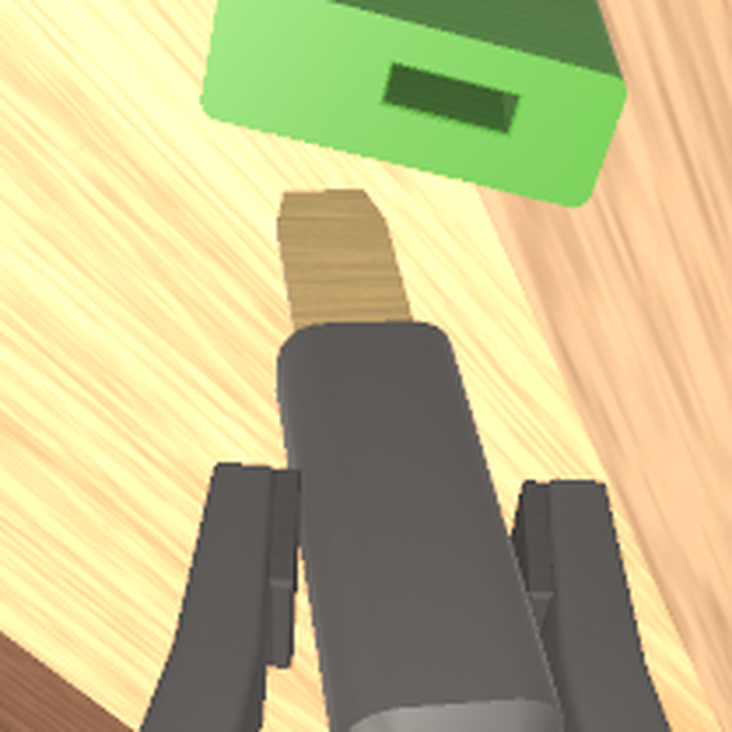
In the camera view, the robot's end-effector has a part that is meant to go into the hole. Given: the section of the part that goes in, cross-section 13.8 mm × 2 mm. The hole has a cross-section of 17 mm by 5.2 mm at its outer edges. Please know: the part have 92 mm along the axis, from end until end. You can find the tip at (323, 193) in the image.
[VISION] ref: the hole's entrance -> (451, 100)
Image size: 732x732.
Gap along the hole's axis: 0.86 cm
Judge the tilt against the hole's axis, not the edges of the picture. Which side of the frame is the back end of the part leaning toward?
Right
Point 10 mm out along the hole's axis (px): (454, 130)
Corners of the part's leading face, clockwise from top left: (283, 190), (364, 189), (363, 196), (283, 197)
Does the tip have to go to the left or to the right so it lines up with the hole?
Right
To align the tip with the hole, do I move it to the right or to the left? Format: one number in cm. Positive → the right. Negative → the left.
1.65
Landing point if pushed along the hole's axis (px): (326, 165)
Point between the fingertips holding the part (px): (406, 518)
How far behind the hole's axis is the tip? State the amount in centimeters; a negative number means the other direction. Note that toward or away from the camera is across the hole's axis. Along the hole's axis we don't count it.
0.91
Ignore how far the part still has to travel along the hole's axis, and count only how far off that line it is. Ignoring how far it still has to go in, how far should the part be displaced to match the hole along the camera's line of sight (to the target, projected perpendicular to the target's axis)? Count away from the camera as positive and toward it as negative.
-9.1 mm
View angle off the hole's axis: 21°
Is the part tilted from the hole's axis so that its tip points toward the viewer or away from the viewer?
Toward
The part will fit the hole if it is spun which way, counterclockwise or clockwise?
clockwise
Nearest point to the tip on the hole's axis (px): (453, 126)
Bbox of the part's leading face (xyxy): [283, 189, 364, 197]
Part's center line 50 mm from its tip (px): (381, 447)
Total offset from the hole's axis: 1.89 cm
